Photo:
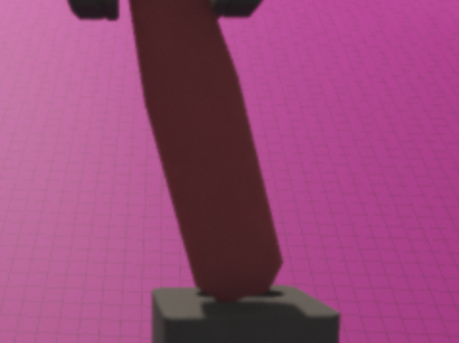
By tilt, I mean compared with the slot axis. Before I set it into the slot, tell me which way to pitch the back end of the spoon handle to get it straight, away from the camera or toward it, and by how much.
Away from the camera by 8°
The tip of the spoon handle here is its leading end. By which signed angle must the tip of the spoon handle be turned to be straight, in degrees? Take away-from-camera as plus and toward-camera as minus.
-8°
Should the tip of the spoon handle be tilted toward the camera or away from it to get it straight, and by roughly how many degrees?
Toward the camera, 8°
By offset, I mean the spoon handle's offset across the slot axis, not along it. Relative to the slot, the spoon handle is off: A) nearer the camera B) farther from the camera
A
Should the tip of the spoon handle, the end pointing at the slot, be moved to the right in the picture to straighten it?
No
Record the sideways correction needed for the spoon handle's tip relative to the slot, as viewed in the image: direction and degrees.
Left, 15°
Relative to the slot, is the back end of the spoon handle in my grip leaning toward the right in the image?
No
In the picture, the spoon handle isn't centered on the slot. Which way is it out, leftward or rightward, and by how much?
Rightward, 0.7 mm
